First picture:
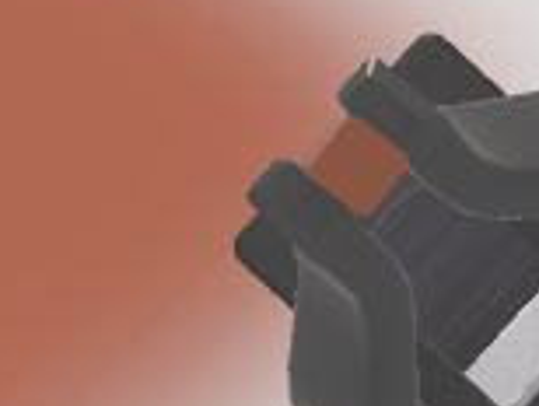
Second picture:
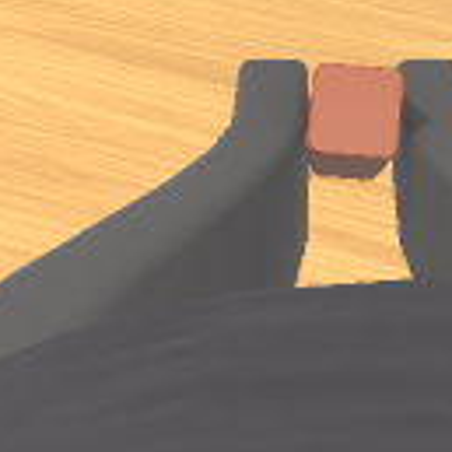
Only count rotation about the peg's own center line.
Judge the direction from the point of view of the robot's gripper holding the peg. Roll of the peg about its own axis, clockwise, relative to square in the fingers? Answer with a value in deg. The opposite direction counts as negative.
+5

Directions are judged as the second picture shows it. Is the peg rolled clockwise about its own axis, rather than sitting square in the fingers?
Yes
